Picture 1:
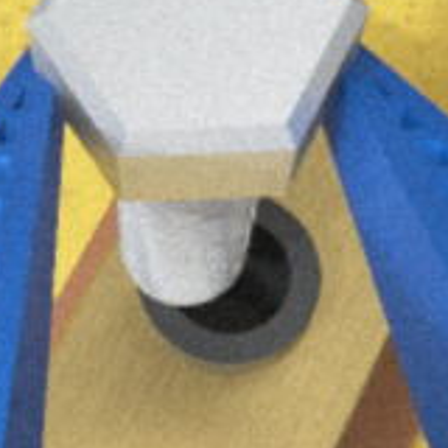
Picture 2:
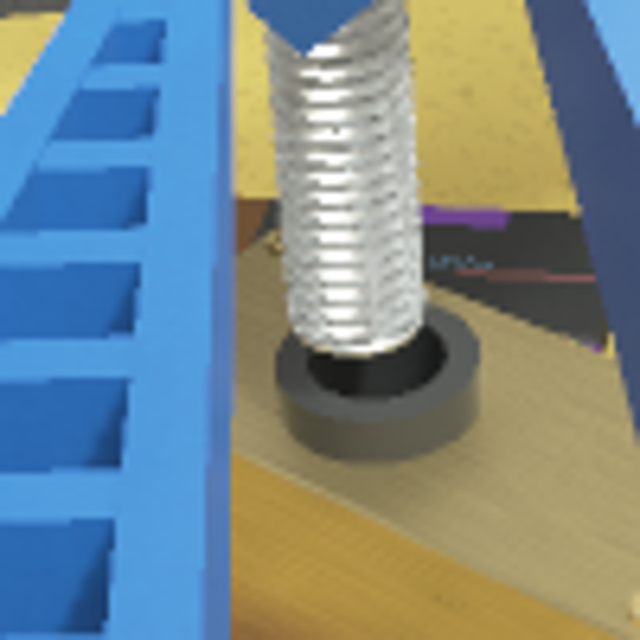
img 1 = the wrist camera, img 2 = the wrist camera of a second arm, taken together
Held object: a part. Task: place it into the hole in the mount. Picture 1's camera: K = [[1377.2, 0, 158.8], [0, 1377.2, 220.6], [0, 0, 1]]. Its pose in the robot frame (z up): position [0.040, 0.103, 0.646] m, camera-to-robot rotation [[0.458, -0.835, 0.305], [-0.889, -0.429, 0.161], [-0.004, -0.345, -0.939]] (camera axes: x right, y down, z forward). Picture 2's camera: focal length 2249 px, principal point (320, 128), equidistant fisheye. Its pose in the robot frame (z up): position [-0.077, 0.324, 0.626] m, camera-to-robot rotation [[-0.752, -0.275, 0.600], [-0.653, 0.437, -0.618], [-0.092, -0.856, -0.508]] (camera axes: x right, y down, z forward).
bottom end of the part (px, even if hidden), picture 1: (183, 248)
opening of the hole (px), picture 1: (229, 274)
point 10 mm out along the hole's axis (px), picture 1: (231, 255)
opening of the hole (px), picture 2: (377, 357)
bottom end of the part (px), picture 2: (357, 318)
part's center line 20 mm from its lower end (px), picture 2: (348, 201)
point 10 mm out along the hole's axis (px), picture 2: (372, 302)
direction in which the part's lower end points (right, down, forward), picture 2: [0.07, 0.86, 0.51]
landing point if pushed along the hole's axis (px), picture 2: (364, 389)
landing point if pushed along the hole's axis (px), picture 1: (182, 273)
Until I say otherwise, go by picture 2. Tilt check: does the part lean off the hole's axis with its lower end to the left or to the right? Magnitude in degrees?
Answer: 1° left
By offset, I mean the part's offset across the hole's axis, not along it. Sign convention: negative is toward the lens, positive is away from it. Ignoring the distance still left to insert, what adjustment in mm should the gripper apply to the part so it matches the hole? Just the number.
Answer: 7.5
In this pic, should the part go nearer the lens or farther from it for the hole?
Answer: Farther
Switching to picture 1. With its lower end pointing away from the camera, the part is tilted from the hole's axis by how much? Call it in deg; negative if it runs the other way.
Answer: 1
